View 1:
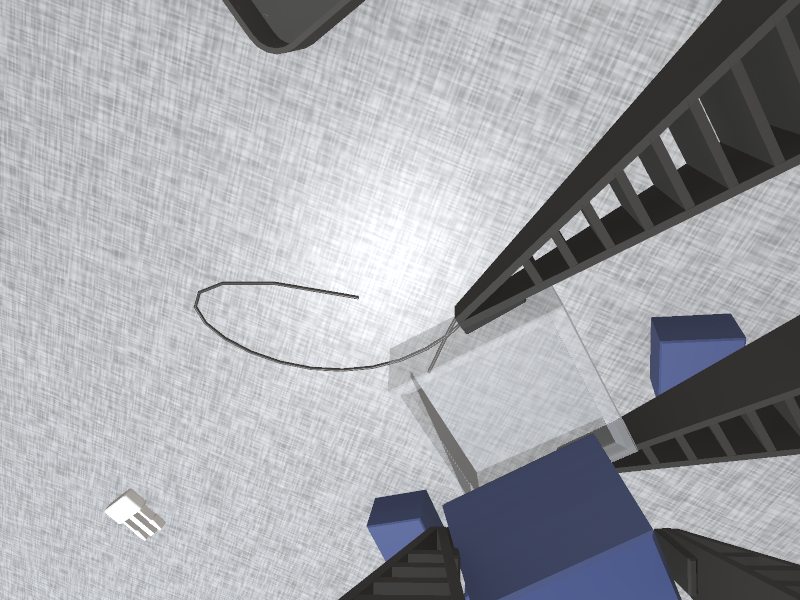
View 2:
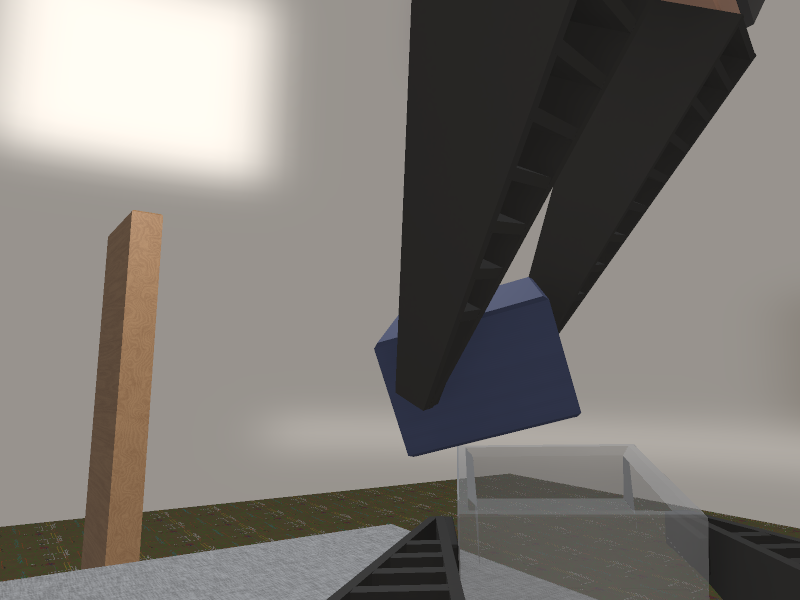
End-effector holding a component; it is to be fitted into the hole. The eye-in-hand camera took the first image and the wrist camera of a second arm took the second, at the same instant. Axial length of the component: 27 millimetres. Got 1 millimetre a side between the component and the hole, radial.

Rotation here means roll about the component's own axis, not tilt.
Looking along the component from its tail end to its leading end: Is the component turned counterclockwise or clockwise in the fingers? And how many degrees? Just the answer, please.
26° counterclockwise

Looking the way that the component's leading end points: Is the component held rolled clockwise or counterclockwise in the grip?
Counterclockwise

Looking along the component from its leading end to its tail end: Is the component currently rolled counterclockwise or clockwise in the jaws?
Clockwise

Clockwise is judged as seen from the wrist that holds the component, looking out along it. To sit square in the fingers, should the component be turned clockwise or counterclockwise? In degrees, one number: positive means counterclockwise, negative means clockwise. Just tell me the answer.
-26
